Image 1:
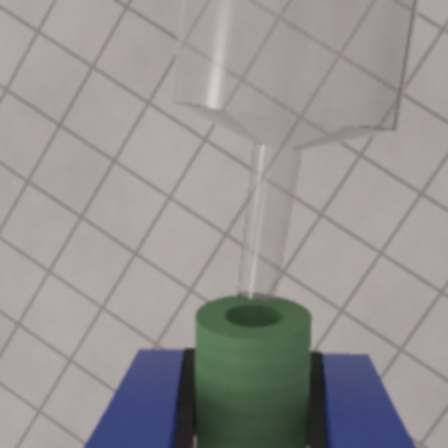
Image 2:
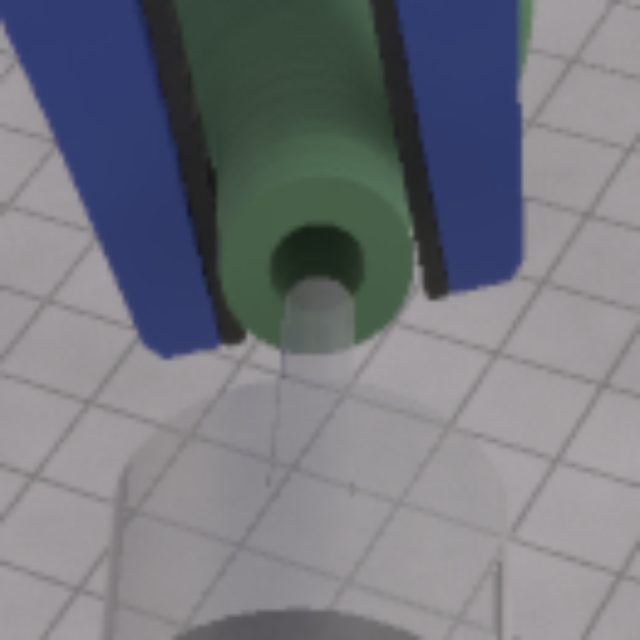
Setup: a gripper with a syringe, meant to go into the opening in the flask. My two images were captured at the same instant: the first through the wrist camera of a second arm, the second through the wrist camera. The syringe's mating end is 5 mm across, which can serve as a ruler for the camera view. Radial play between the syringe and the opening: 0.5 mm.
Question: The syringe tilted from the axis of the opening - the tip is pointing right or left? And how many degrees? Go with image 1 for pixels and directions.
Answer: 7 degrees left

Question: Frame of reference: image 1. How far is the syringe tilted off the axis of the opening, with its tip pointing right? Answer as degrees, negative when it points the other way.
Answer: -7

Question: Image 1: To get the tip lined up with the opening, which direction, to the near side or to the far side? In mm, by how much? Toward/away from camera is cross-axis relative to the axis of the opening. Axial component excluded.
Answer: 1.4 mm to the near side

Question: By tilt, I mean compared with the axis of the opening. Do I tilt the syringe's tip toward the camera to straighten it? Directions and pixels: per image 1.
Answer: No.

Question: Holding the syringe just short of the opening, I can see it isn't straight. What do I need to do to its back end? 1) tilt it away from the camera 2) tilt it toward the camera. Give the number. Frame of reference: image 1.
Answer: 2
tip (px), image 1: (256, 295)
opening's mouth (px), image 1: (253, 315)
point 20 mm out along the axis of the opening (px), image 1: (257, 122)
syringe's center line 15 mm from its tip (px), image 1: (277, 148)
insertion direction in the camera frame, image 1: [0.02, 0.93, 0.38]
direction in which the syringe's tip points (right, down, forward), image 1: [-0.12, 0.98, 0.18]
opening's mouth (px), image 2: (317, 268)
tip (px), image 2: (318, 302)
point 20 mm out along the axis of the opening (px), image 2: (334, 443)
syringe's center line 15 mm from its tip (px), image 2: (311, 483)
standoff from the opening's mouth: 1.7 mm
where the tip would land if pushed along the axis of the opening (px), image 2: (317, 289)
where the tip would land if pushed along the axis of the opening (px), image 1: (256, 310)
